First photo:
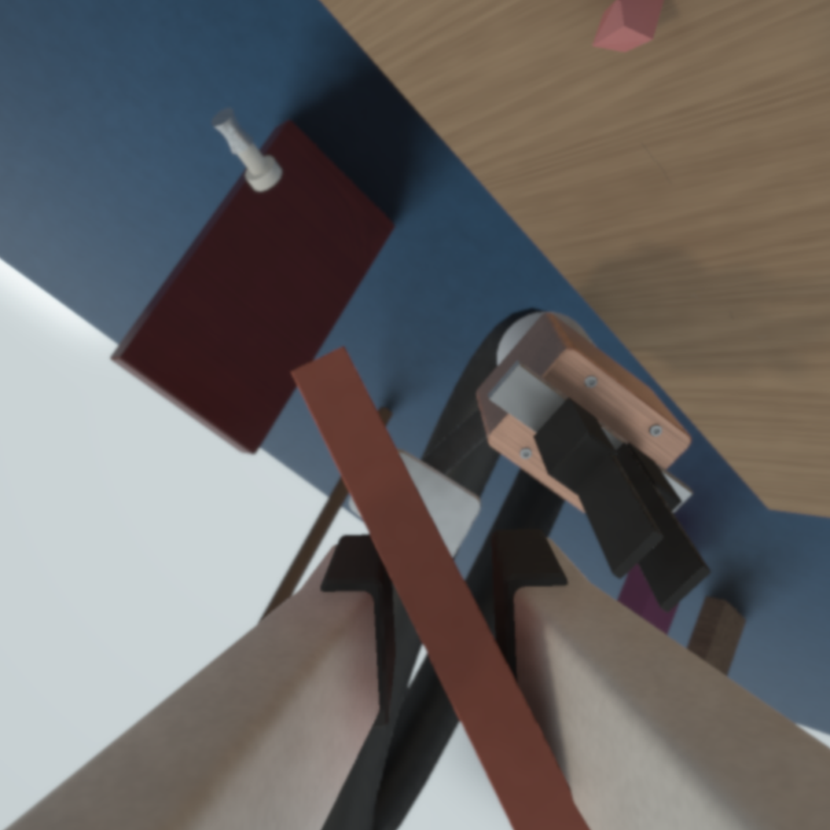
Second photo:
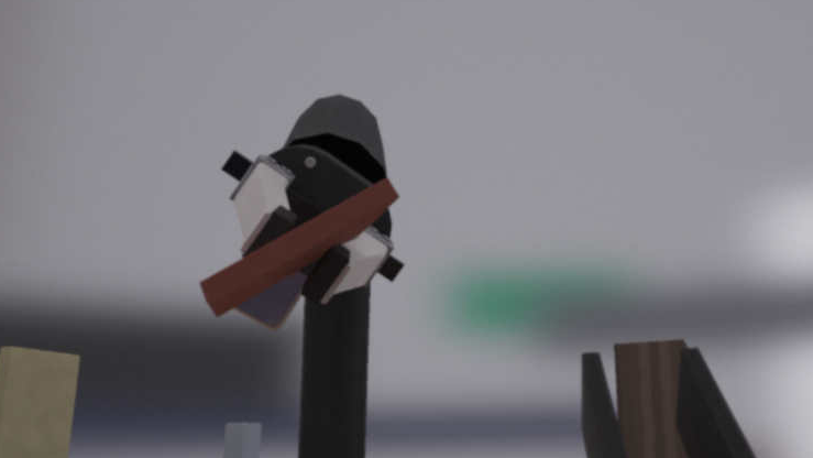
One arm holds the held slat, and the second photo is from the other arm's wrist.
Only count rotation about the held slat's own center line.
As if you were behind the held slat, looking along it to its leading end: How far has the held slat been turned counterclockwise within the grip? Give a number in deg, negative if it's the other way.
25
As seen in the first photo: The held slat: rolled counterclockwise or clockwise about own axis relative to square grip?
counterclockwise
